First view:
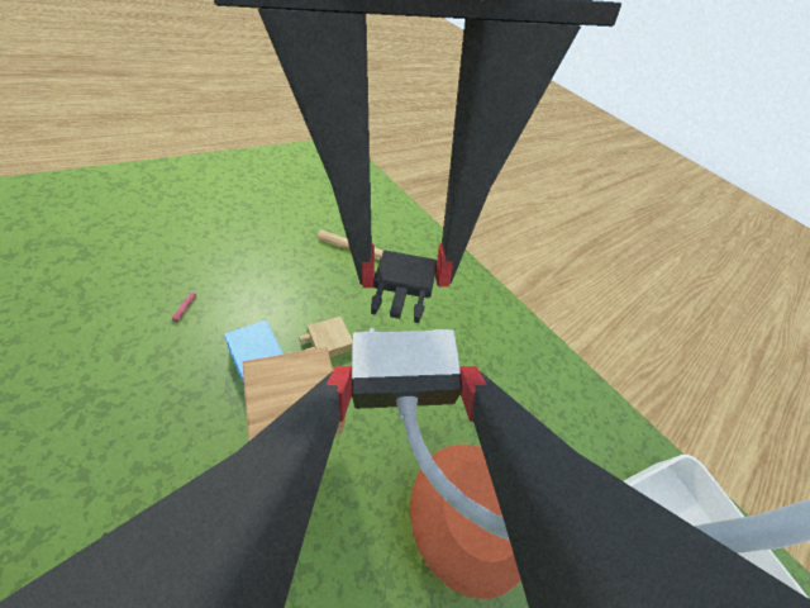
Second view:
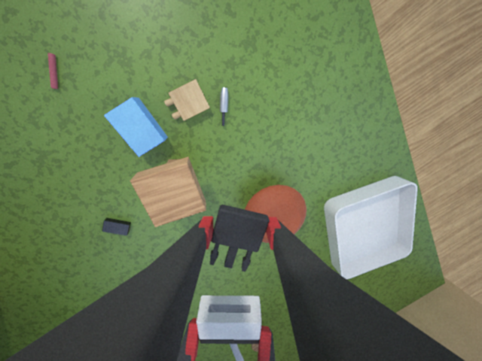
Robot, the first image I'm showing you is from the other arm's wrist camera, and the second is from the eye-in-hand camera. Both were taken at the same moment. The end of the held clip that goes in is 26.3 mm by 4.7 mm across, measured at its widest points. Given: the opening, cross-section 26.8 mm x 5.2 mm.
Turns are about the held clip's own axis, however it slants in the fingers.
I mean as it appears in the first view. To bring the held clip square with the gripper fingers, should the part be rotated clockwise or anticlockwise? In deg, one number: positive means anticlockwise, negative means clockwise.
1
